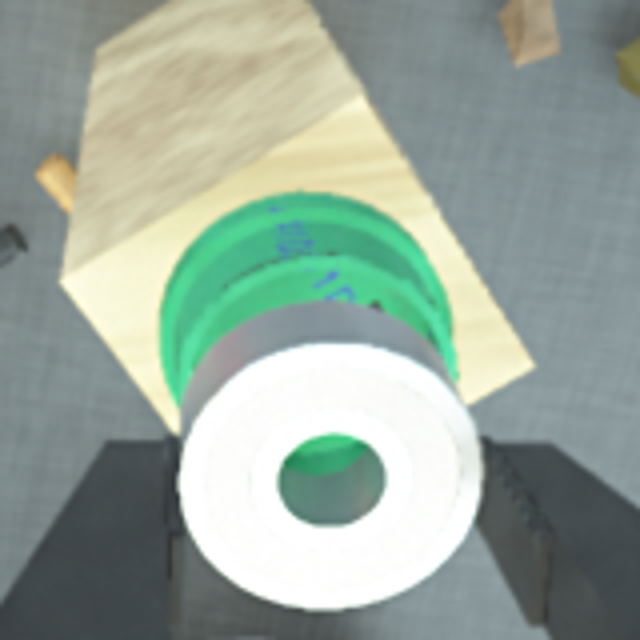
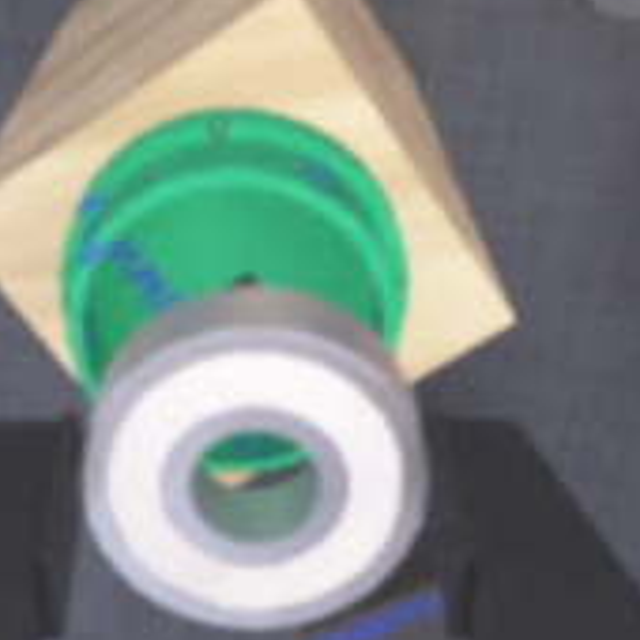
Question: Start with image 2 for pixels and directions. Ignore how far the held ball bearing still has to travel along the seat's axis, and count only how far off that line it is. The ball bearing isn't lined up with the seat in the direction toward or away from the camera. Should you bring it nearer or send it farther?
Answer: Nearer

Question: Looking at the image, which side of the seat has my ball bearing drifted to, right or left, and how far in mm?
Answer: Right, 2.4 mm

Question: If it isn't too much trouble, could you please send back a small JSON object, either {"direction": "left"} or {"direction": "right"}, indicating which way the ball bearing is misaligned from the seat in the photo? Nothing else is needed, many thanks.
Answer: {"direction": "right"}

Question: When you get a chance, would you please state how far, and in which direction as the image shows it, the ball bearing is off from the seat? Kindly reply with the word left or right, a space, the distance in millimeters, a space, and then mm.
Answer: right 2.4 mm
